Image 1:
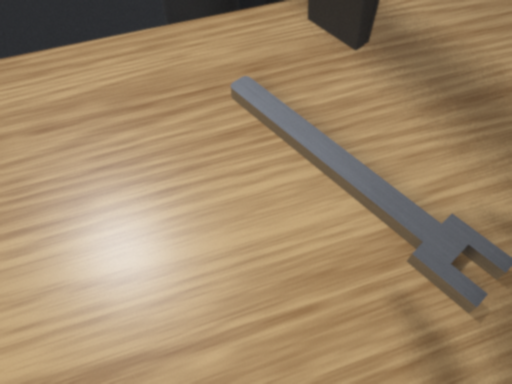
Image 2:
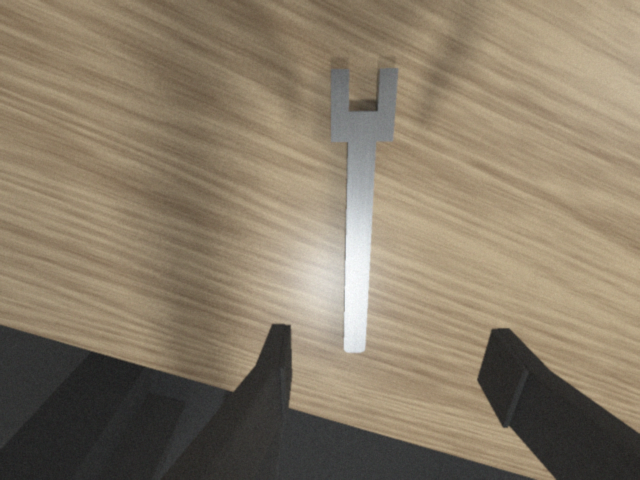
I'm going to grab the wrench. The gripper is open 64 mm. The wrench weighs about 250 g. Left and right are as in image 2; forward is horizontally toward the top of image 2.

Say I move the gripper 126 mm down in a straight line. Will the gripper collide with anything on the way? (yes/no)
yes
